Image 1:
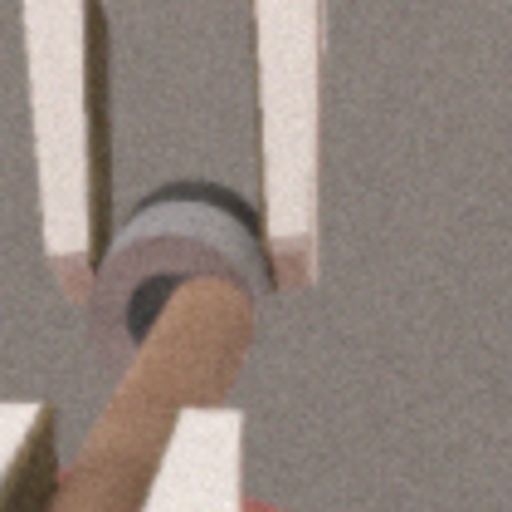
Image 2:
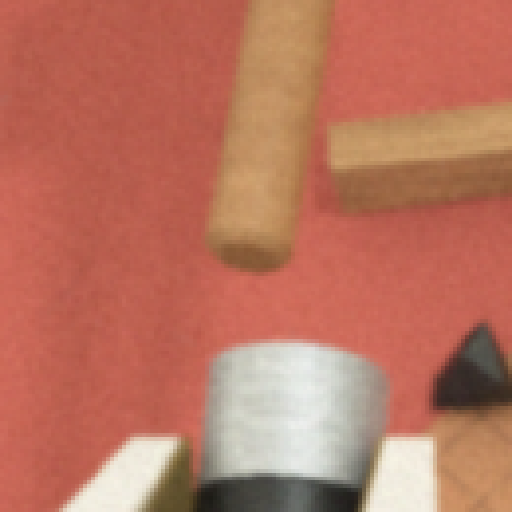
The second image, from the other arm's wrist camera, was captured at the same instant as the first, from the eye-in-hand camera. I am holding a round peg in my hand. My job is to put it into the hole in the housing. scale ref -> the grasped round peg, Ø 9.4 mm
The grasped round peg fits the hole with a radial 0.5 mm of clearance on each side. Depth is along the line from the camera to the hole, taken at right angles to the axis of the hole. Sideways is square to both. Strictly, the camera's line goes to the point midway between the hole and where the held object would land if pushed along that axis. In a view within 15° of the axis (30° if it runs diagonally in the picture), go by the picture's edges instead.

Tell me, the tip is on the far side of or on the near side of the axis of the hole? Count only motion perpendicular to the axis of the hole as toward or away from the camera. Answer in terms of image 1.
Near side
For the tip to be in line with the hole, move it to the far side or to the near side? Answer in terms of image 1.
Far side
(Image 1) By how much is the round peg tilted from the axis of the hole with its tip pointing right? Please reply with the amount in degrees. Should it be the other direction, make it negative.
+3
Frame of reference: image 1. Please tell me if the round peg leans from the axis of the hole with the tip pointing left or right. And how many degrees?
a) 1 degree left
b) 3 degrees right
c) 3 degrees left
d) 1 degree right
b
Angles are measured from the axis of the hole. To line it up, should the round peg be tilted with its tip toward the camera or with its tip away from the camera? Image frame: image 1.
Tilt it 2° with its tip away from the camera.
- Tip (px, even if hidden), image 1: [211, 318]
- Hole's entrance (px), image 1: [171, 317]
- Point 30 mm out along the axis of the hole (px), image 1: [133, 417]
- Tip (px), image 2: [247, 258]
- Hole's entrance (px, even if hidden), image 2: [299, 378]
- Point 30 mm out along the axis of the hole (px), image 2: [321, 129]
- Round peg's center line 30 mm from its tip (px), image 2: [290, 19]
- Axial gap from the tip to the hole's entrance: 12.0 mm
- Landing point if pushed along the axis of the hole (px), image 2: [236, 363]
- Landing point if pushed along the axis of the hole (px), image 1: [223, 282]
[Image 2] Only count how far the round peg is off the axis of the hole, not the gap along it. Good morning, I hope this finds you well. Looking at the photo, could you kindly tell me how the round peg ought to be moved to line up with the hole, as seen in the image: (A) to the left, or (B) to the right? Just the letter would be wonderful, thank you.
B
